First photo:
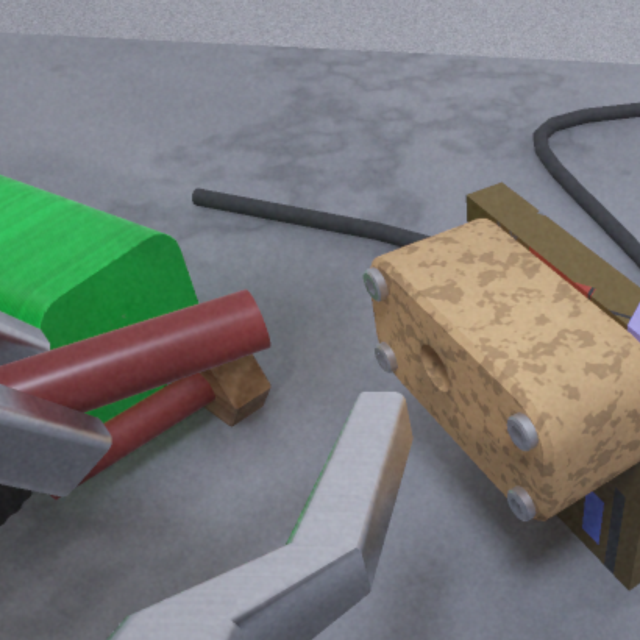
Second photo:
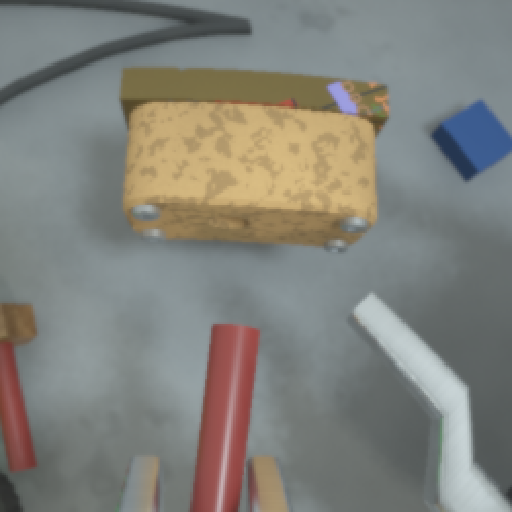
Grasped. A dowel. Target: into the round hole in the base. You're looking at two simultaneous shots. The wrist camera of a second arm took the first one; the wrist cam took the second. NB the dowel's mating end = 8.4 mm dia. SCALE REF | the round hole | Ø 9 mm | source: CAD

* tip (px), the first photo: (257, 318)
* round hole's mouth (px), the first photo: (435, 368)
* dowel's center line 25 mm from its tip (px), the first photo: (50, 387)
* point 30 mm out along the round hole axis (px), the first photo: (267, 447)
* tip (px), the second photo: (236, 327)
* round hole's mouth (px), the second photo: (228, 222)
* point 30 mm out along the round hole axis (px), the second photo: (222, 357)
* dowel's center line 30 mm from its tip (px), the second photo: (215, 502)
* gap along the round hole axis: 26.7 mm
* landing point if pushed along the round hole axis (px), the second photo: (241, 181)
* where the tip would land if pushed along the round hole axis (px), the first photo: (429, 252)
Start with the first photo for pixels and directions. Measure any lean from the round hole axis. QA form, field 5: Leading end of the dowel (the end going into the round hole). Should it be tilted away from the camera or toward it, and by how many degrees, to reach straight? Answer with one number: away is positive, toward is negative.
3°
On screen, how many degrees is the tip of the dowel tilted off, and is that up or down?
3°, down
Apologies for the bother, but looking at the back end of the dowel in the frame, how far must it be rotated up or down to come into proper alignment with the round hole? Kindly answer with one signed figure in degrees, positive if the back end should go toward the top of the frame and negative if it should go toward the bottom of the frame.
-3°
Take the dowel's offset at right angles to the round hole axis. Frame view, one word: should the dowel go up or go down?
down
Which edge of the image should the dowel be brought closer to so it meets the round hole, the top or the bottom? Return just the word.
bottom
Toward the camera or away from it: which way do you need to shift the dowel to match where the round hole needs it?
Away
